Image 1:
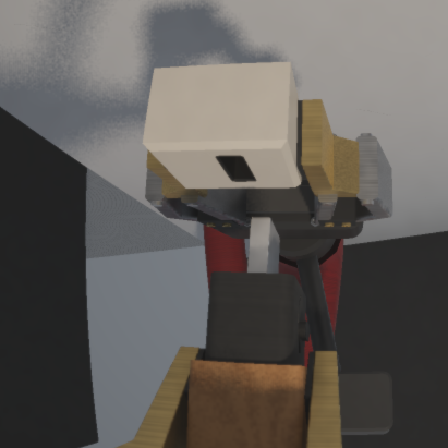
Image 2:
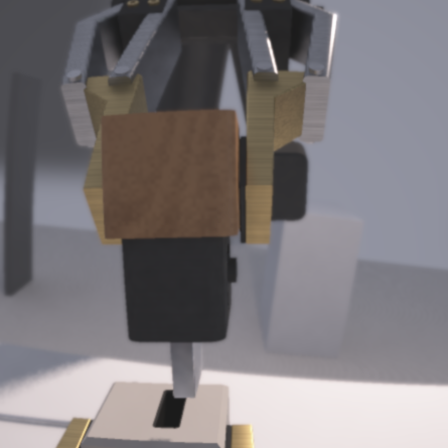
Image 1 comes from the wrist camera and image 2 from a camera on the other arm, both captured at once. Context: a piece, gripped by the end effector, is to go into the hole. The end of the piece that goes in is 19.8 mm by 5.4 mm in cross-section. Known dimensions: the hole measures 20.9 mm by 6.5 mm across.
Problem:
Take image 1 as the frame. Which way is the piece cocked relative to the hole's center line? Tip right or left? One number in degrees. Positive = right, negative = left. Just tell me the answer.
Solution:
2
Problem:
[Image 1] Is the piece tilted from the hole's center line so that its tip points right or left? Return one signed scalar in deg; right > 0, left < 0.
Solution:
2
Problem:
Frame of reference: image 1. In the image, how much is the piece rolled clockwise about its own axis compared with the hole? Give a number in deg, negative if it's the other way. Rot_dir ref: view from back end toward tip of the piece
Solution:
0
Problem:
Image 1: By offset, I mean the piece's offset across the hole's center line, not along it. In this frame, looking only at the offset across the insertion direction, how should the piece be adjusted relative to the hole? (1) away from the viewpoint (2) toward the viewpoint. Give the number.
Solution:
2
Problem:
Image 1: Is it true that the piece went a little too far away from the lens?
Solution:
Yes
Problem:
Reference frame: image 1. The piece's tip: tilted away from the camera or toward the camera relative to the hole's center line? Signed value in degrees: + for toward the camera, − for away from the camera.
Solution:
-4
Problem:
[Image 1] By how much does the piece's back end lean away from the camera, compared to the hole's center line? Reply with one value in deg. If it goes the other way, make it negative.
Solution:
-4
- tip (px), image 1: [266, 227]
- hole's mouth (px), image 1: [237, 169]
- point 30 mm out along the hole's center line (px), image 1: [231, 275]
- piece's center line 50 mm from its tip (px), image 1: [257, 402]
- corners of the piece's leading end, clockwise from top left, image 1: [251, 217], [270, 217], [279, 237], [263, 237]
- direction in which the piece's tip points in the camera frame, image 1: [0.01, -0.92, 0.38]
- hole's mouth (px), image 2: [171, 407]
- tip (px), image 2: [189, 382]
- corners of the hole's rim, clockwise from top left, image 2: [165, 390], [186, 390], [177, 427], [154, 426]
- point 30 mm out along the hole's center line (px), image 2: [164, 312]
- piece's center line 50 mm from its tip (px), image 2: [180, 187]
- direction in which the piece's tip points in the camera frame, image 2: [0.02, 0.99, 0.17]
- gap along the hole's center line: 14 mm
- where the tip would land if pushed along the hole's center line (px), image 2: [192, 428]
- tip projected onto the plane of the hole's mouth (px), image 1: [268, 181]
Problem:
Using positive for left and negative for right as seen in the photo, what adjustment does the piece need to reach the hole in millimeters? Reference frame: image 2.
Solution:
+6 mm
